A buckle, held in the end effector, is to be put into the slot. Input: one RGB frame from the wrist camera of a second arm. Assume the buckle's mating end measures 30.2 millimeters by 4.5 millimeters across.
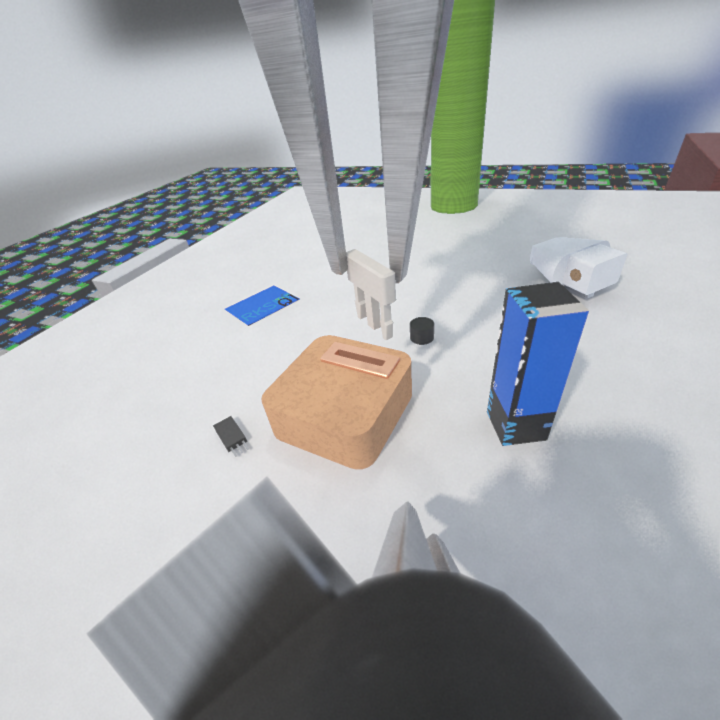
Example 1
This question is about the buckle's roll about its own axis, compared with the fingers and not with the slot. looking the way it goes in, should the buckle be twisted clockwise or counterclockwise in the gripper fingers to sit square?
counterclockwise
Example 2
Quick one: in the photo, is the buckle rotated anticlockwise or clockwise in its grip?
It's rotated clockwise in its grip.
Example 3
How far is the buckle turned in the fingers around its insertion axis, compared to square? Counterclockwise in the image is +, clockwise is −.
-31°
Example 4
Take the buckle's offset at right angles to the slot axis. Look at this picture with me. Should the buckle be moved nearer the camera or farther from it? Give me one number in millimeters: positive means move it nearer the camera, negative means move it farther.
-4.7 mm
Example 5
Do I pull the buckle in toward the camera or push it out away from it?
Push it out away from the camera, 4.7 mm.
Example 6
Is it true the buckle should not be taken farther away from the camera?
No
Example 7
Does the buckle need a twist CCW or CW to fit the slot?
It needs a 31° twist CCW.
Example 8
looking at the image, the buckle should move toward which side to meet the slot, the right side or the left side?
the left side
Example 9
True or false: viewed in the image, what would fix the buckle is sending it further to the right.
False
